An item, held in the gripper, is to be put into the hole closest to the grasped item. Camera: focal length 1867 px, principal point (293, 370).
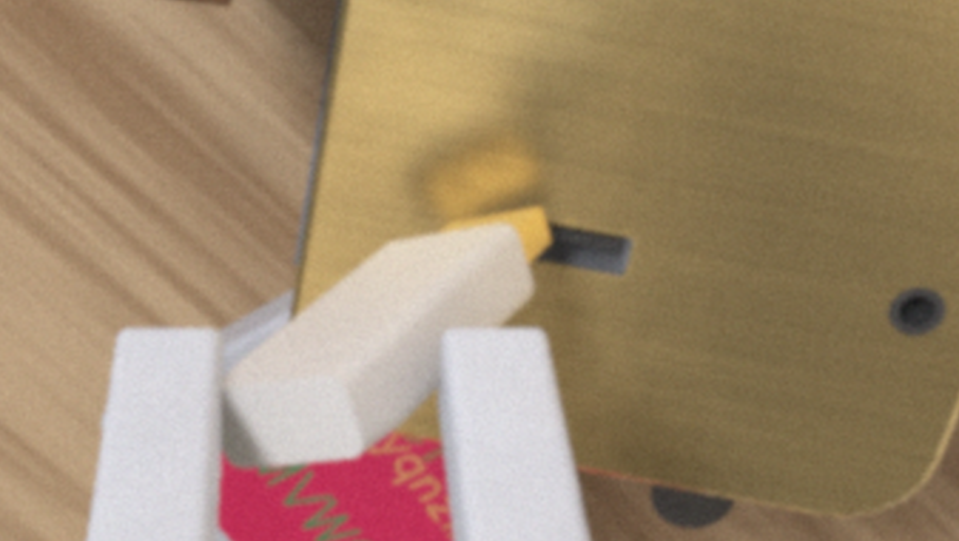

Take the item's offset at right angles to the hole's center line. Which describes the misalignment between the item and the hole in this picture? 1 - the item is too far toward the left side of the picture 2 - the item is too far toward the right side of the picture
1
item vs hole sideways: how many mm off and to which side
9 mm, left
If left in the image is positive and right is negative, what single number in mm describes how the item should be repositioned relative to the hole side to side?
-9 mm
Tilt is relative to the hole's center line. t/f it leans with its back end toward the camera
true
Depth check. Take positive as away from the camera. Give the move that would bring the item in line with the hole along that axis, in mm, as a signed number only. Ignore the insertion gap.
+3
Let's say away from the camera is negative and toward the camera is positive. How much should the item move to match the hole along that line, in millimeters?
-3 mm
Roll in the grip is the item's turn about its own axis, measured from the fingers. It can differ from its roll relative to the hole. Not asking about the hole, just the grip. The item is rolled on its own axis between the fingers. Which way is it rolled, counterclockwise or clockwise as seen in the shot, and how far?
Counterclockwise, 21°
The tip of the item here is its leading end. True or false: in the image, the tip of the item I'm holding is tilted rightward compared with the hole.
True
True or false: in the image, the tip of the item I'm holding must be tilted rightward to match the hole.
False
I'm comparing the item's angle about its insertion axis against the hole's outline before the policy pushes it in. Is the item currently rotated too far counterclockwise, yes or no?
Yes.
